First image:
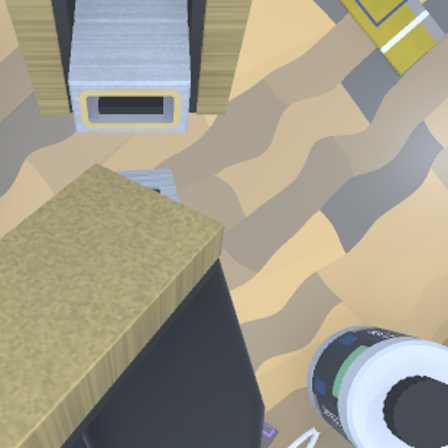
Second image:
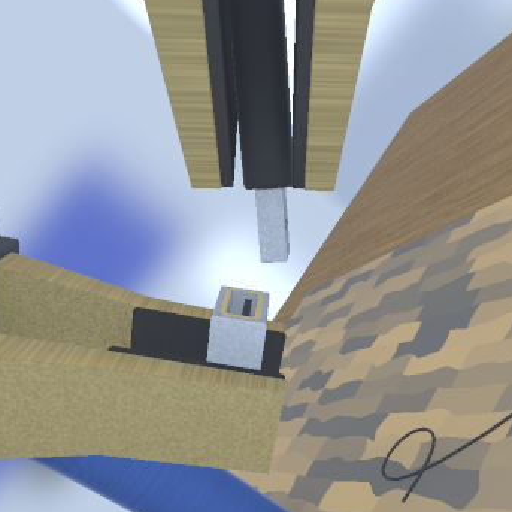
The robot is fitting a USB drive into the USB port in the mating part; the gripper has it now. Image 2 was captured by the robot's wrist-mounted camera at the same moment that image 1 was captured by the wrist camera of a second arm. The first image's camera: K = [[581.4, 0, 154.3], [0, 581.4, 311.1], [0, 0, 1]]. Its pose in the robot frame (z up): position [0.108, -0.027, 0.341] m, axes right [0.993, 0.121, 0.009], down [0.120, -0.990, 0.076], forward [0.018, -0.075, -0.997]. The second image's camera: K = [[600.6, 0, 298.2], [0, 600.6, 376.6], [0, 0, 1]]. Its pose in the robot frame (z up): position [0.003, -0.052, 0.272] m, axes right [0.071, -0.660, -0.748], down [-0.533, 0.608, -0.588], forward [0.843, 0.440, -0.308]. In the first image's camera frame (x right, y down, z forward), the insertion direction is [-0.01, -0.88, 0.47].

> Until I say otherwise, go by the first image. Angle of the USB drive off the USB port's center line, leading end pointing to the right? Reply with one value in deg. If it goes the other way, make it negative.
-7

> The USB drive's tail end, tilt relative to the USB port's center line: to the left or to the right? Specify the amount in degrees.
right, 7 degrees

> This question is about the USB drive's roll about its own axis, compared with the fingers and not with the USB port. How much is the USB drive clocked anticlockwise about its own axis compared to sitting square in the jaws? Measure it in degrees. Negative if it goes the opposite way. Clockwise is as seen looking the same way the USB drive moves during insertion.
-3

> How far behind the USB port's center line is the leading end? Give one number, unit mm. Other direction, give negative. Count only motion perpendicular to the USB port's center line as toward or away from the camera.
4.8

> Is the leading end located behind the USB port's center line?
yes

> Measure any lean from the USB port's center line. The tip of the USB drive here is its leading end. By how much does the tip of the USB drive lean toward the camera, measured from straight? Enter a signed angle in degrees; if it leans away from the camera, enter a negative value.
-13°

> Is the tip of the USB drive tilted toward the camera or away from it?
away
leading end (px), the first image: [129, 182]
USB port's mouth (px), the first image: [130, 109]
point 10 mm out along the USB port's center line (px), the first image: [129, 161]
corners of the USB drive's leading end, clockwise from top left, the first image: [87, 172], [170, 166], [169, 192], [89, 197]
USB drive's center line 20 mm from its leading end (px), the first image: [147, 280]
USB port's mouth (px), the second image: [242, 303]
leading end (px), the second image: [276, 257]
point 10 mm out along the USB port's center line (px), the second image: [249, 250]
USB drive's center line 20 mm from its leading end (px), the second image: [267, 136]
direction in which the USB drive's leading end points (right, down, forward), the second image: [0.06, 0.94, 0.33]
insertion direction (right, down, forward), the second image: [-0.16, 0.88, 0.45]
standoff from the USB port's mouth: 9.5 mm
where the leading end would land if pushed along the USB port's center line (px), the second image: [268, 307]
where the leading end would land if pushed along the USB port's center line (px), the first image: [130, 134]
